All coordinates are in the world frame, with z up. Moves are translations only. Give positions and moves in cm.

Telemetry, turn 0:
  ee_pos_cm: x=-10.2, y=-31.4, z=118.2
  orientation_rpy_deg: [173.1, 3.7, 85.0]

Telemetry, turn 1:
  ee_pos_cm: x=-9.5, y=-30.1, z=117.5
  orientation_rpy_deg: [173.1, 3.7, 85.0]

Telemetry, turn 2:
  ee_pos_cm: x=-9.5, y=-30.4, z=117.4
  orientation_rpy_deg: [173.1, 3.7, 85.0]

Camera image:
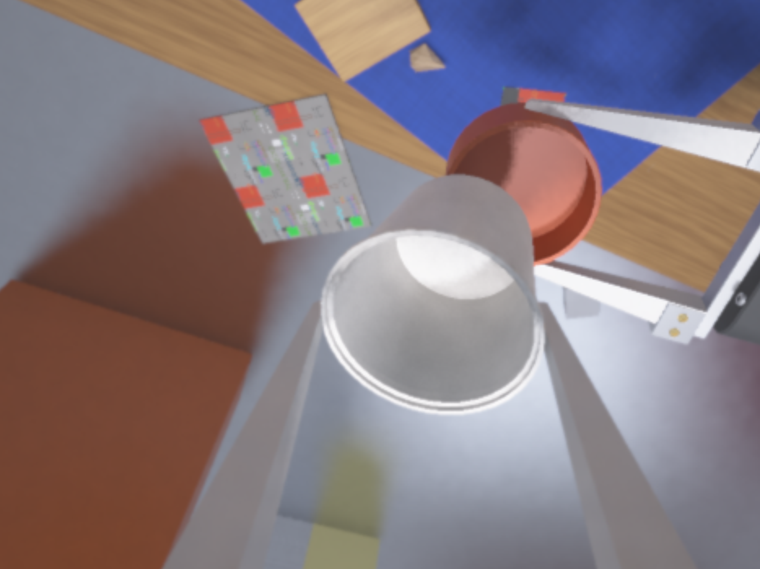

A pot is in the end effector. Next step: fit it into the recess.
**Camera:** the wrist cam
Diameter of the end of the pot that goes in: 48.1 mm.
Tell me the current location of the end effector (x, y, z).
x=-9.5, y=-30.4, z=117.4
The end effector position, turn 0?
x=-10.2, y=-31.4, z=118.2
